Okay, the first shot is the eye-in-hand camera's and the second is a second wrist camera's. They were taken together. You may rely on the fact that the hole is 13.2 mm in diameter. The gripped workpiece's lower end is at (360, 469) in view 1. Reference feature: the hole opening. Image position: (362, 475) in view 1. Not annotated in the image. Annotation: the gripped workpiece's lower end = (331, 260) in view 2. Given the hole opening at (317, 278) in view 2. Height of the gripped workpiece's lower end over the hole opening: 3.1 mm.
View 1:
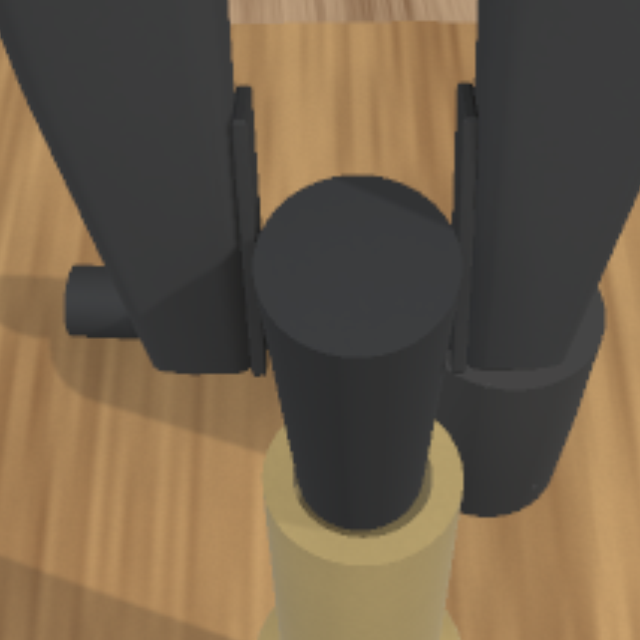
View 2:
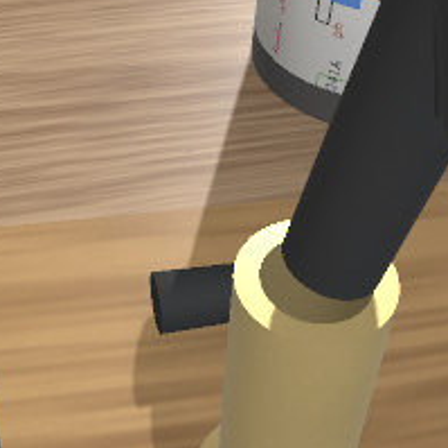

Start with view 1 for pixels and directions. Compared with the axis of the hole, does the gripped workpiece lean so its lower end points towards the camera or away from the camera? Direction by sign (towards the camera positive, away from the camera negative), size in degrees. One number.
-11.6

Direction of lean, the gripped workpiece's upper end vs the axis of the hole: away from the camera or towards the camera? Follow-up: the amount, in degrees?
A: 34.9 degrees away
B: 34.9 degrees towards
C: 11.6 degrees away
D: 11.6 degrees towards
D

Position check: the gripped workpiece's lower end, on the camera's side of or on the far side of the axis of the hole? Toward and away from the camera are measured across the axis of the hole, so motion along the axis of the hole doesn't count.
camera's side
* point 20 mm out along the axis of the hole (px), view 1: (365, 349)
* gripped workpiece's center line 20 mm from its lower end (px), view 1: (359, 383)
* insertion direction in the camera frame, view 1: [0.00, 0.49, 0.87]
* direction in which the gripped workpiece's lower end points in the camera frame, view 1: [0.02, 0.30, 0.95]
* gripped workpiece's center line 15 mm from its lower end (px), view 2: (380, 159)
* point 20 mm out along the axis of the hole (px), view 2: (342, 143)
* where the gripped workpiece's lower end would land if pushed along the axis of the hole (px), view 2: (328, 279)
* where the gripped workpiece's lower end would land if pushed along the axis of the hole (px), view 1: (360, 487)

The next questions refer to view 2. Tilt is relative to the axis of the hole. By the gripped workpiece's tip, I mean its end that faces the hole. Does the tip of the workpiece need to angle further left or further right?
Further right

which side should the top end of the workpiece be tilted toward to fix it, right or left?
left
